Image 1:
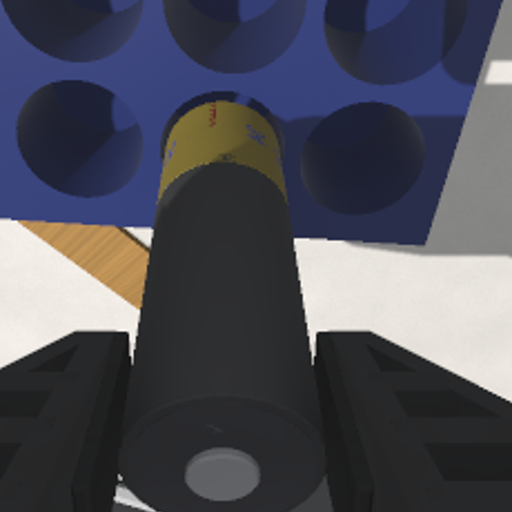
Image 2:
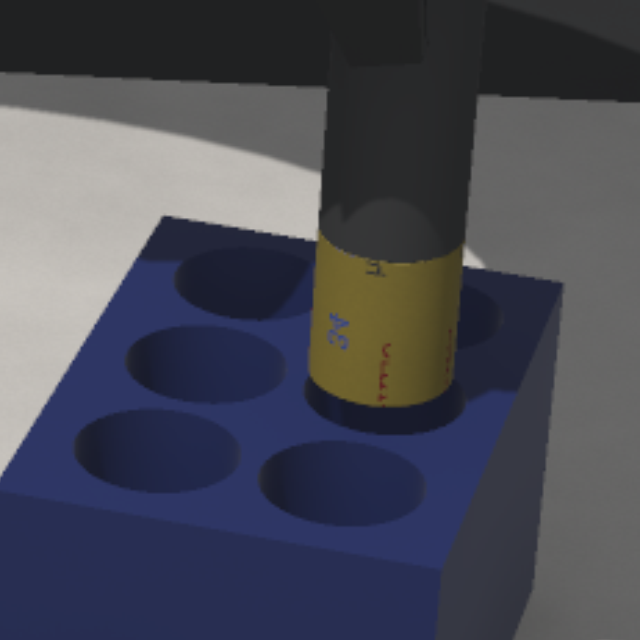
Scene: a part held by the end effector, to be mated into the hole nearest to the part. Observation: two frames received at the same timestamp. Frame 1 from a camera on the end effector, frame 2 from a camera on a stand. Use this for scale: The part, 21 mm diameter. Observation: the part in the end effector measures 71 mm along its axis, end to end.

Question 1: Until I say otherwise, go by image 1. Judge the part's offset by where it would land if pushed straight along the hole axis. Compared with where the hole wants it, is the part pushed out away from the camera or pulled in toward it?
Pulled in
